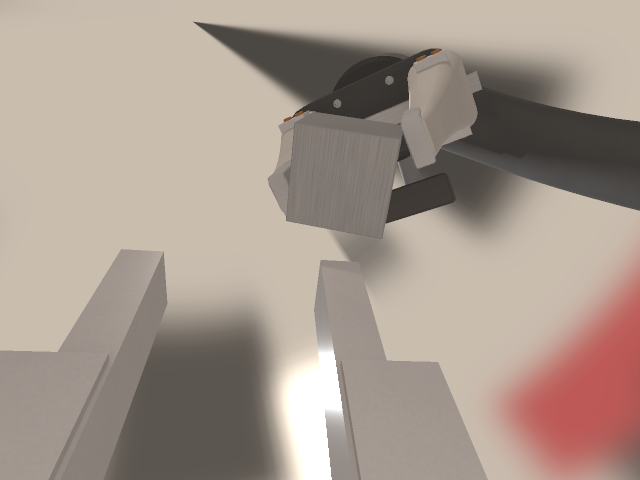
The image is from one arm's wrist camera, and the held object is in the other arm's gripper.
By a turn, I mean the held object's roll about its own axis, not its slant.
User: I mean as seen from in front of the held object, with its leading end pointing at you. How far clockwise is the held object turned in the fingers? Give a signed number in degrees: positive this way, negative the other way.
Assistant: 31
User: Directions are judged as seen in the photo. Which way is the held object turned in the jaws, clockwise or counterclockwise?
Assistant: clockwise
